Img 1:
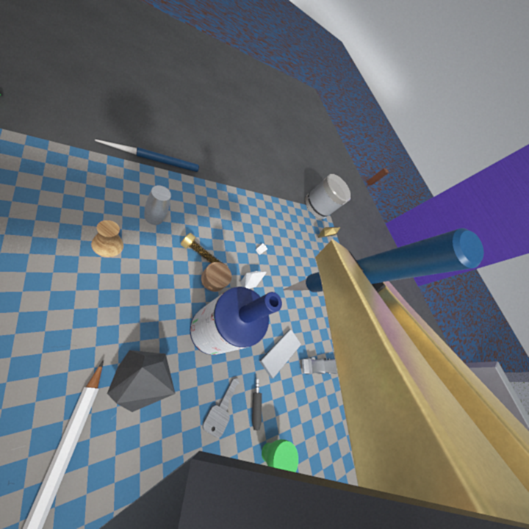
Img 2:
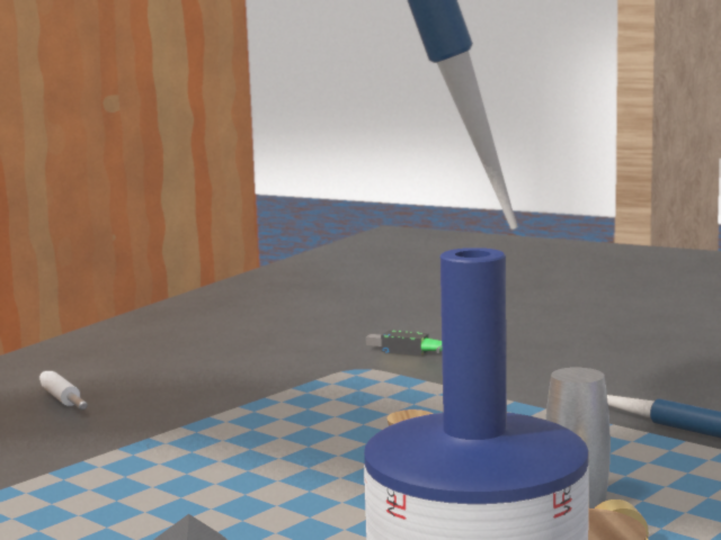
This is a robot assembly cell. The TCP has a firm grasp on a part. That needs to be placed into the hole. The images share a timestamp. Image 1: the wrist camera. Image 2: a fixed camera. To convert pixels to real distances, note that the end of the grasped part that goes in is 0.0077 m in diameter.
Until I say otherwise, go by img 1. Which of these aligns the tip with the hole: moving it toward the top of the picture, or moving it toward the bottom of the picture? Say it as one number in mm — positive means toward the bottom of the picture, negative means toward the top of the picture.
+4

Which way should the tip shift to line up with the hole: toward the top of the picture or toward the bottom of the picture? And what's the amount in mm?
Down, 4 mm

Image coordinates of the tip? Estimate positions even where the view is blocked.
(284, 289)

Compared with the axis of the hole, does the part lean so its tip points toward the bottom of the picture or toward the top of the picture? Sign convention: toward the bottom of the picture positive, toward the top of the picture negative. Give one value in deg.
-5.8

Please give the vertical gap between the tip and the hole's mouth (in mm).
6 mm

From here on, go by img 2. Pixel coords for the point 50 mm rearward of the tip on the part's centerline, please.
(440, 21)

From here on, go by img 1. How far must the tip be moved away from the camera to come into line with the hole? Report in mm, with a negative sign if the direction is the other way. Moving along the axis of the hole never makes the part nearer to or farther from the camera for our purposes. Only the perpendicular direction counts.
-9

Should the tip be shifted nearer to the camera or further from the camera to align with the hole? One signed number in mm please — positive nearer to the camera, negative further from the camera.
+9

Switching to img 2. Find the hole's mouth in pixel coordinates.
(472, 254)

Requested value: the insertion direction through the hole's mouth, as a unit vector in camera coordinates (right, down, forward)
[0.03, 0.98, 0.22]

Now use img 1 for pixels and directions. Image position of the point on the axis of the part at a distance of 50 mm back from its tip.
(320, 281)

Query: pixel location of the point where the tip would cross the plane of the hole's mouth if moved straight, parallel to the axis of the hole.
(279, 292)

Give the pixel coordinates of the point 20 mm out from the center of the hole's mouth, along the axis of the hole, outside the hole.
(290, 293)

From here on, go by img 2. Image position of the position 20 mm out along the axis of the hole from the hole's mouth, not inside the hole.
(471, 168)

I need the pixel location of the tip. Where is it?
(514, 227)

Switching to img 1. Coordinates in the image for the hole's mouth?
(274, 301)

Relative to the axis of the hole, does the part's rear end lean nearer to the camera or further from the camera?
Nearer

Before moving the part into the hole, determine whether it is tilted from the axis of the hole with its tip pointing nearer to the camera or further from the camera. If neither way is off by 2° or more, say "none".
Further

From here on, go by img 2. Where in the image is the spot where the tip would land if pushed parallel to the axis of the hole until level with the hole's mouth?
(514, 252)

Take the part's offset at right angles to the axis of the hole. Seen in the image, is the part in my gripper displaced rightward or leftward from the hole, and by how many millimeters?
Rightward, 10 mm

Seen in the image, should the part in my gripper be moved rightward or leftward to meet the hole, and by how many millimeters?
Leftward, 10 mm
